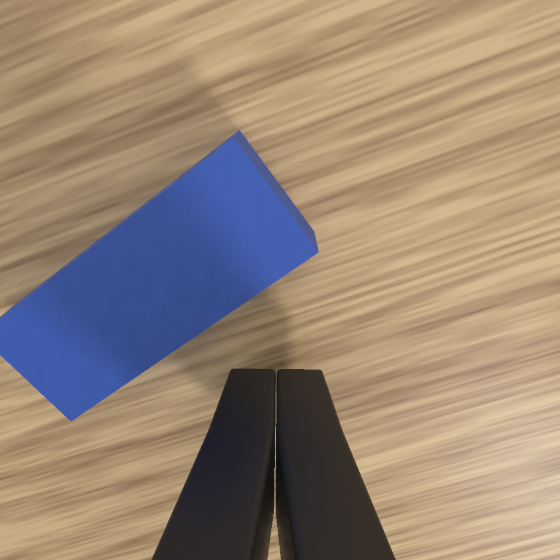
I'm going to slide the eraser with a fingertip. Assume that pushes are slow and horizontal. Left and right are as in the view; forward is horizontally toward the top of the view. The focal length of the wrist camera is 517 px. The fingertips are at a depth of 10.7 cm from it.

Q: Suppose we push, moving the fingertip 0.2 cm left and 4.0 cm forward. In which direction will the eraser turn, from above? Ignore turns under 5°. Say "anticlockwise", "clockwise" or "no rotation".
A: anticlockwise

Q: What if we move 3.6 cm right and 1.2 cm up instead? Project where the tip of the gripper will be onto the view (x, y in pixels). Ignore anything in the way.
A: (472, 449)

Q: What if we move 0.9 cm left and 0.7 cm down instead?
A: (236, 391)

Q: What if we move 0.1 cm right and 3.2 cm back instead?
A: (281, 527)
